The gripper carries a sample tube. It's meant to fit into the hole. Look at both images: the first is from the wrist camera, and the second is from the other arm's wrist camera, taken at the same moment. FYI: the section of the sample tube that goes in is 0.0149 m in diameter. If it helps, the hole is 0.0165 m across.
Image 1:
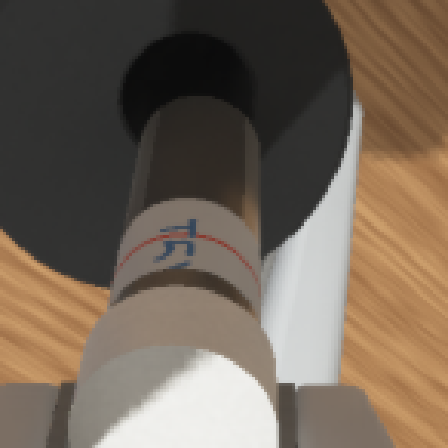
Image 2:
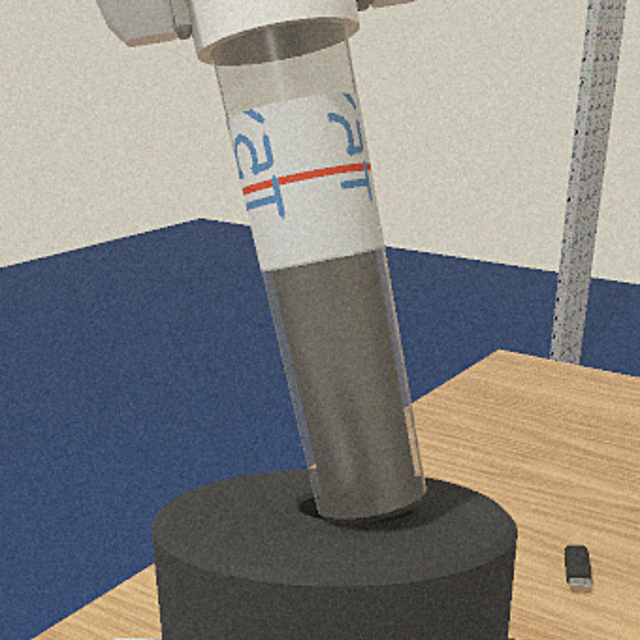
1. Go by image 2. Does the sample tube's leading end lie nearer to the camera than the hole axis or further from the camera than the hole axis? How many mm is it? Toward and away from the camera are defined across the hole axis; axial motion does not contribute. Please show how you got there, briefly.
Image 2: tip at (373, 505), hole at (356, 503)
Image 1: tip at (200, 149), hole at (188, 98)
Let g be the gap along the axis, d the offset away from image 2's camera, and s the offset to the right in image 2
s ≈ 2.3 mm
In image 2 it looks -0.2 mm out along the axis: 0.96 g + 0.28 d = -0.2
In image 1 it looks 6.2 mm out along the axis: 0.4 g - 0.77 d + 0.49 s = 6.2
Solving: g = 1.5 mm, d = -5.8 mm
Answer: Nearer, 5.8 mm

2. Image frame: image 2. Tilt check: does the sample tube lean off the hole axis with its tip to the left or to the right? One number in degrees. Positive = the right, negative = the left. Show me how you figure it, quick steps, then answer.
Tip at (373, 505)
50 mm back along its center line: (285, 74)
If it were straight, that would be at (380, 67)
The difference has a component of 95.1 px to the left
At about 9.13 px/mm, that's 95.1 / 9.13 = 10.4 mm
Its tail end leans asin(10.4 / 50) = 12° that way, so its tip points to the right
Answer: +12

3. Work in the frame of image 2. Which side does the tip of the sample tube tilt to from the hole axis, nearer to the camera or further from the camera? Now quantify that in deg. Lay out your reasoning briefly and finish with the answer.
If it were straight, the sample tube would be seen about 74° from end-on
It's seen about 73° from end-on
Its tail end leans 74 - 73 = 1° nearer to the camera, so its tip points further from the camera
Answer: Further, 1°

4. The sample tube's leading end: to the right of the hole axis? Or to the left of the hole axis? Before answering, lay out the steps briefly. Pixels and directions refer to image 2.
Tip at (373, 505), hole at (356, 503)
Gap along the axis ≈ 1.5 mm
Pushed straight in, it lands at (373, 516)
Its miss has a component of 16.6 px to the right
Scale that way ≈ 7.2 px/mm
Offset = 16.6 / 7.2 = 2.3 mm
Answer: Right
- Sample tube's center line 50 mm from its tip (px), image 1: (180, 356)
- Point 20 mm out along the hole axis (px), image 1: (218, 166)
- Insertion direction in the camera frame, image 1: [-0.25, -0.52, 0.82]
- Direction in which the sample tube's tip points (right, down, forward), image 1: [-0.04, -0.51, 0.86]
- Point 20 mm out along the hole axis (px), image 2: (357, 357)
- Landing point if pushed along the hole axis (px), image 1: (198, 144)
